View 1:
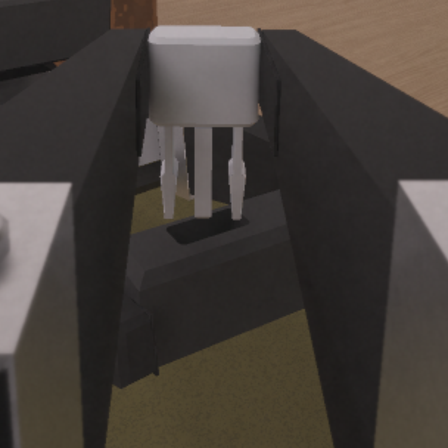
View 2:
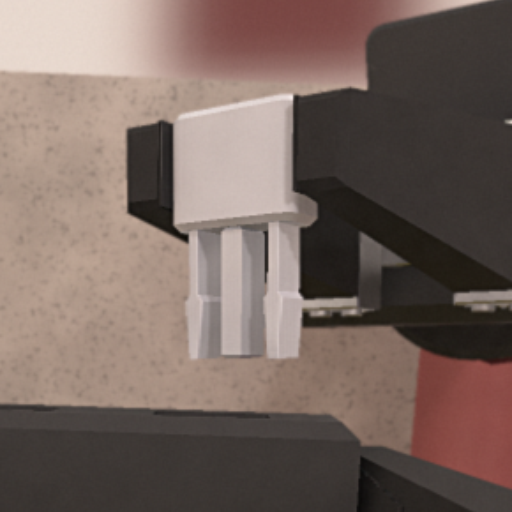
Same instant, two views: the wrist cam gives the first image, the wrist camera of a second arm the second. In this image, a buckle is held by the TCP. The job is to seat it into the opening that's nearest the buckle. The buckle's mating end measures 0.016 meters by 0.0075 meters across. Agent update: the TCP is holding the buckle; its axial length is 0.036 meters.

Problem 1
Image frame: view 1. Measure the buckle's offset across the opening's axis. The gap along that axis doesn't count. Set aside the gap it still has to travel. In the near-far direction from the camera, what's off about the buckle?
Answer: It's too near the camera.
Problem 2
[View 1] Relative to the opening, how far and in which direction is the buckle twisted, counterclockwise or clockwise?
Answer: It's twisted 29° clockwise.
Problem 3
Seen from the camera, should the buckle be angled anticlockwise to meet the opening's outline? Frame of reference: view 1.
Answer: Yes
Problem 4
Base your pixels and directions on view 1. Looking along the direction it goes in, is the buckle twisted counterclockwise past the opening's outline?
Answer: No.
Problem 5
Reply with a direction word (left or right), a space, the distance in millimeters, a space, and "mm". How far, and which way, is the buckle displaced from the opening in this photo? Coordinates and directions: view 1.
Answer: left 1.0 mm
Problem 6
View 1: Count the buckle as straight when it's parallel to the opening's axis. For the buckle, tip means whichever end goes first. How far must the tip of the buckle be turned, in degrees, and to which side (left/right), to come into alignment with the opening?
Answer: 2 degrees, right
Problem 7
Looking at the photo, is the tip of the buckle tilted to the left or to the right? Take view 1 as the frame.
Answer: To the left.
